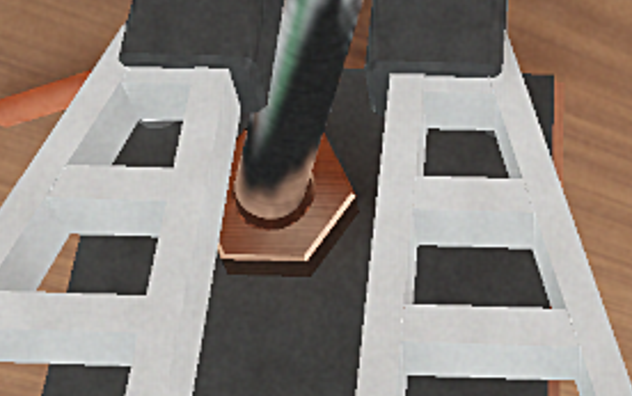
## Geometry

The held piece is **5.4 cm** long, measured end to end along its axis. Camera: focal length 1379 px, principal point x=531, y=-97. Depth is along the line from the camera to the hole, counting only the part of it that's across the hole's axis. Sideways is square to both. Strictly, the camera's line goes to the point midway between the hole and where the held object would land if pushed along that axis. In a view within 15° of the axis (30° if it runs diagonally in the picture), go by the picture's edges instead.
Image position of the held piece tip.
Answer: x=270, y=187

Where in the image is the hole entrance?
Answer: x=273, y=191

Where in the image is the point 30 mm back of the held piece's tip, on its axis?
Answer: x=314, y=22

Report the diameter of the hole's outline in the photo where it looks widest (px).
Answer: 79 px

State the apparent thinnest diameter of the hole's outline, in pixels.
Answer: 69 px

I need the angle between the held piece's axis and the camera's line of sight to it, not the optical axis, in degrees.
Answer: 29.7 degrees

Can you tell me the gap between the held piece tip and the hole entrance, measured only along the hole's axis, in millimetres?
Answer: 1.3 mm

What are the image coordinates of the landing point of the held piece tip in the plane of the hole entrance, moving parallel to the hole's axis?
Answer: x=271, y=192

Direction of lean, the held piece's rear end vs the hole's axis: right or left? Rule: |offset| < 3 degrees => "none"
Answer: Right

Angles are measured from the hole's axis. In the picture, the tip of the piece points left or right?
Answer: left
